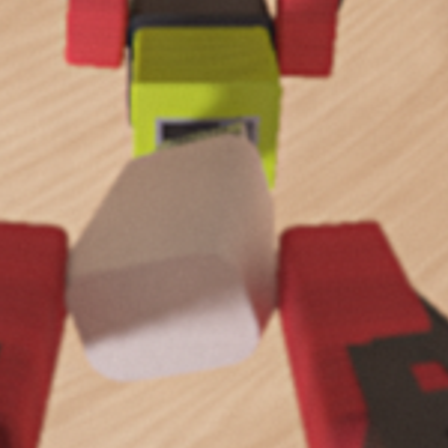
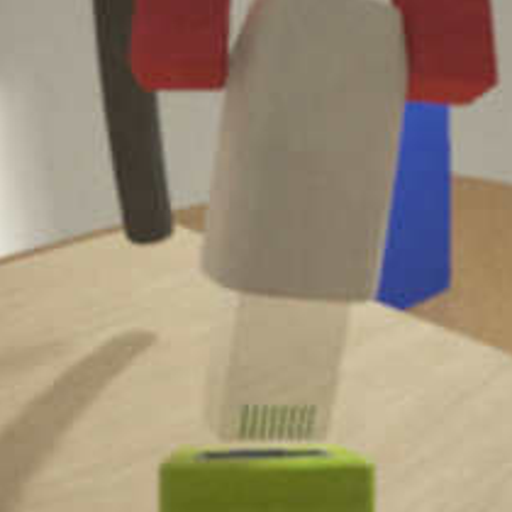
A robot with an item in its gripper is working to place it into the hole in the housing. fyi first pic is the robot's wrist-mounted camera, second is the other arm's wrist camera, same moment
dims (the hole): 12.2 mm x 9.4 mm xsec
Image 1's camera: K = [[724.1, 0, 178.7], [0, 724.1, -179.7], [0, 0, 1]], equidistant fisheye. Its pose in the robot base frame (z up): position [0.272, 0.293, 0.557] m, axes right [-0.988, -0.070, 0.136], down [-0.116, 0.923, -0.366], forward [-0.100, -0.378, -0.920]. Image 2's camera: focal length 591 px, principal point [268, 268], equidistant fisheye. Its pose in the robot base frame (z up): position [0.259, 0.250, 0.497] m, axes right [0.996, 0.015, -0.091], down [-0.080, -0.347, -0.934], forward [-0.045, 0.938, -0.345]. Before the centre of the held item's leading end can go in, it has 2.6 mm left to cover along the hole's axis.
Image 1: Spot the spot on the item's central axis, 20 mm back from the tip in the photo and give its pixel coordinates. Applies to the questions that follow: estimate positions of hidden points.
[192, 210]
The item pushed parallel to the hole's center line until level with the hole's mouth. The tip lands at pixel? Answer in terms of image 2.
[263, 454]
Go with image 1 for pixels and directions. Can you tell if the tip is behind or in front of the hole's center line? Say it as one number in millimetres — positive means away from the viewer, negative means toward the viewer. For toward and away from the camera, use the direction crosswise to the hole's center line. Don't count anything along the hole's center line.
0.0
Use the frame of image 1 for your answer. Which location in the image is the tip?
[207, 155]
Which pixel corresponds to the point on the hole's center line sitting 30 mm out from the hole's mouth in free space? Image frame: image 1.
[222, 311]
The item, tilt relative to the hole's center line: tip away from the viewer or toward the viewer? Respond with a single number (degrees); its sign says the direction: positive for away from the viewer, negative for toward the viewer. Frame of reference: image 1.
20.4
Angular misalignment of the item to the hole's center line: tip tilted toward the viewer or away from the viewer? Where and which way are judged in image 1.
Away
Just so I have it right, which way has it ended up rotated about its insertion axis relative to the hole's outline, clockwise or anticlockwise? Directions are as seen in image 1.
Anticlockwise
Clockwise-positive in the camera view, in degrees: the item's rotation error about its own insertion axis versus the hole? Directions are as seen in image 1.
-18.0°
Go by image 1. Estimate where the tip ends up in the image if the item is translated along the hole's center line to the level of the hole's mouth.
[205, 143]
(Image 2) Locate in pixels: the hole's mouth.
[262, 454]
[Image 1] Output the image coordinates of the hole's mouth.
[206, 143]
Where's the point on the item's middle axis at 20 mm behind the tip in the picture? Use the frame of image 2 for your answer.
[292, 237]
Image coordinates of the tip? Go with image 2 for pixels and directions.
[263, 429]
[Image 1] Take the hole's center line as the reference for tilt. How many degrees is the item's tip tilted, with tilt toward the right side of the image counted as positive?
5.9°
